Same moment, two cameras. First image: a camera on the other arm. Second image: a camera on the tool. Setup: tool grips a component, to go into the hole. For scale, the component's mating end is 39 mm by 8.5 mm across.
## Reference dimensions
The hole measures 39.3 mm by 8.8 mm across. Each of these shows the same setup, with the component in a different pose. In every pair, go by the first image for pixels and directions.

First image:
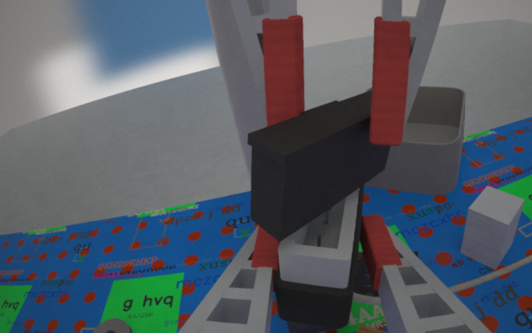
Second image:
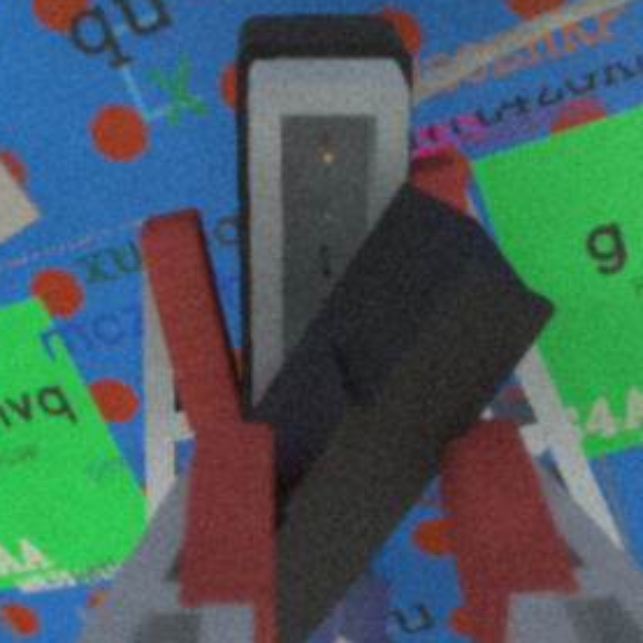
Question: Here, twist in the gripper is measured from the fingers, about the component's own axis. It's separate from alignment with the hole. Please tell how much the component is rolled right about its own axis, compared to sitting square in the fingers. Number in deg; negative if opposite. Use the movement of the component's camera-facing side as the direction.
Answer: -31
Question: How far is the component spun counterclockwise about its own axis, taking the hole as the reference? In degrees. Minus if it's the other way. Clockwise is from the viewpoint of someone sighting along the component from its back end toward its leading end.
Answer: -31
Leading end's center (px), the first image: [327, 192]
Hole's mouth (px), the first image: [329, 191]
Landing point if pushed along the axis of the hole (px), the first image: [327, 202]
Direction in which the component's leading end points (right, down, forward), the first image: [-0.08, 0.88, 0.46]

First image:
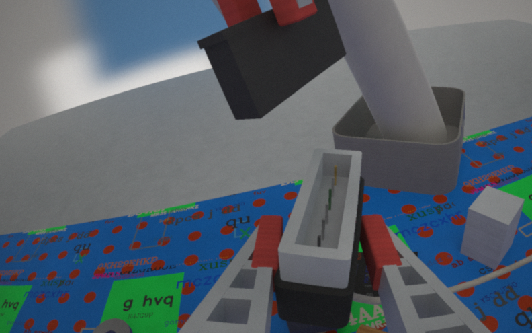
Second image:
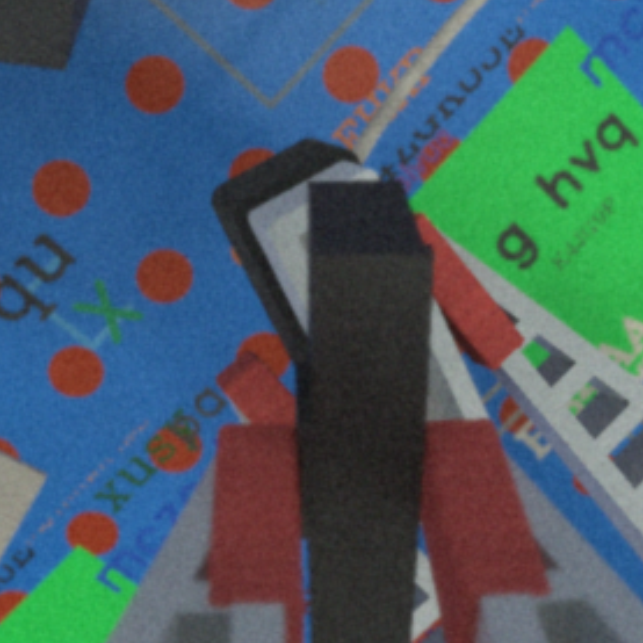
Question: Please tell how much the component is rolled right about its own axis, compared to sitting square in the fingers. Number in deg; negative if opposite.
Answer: 0
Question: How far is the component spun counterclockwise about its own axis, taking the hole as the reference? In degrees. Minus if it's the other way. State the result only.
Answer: -25
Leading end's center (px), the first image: [298, 83]
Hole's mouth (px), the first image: [329, 191]
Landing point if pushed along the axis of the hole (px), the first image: [300, 163]
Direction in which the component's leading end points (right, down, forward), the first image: [0.35, 0.86, 0.37]
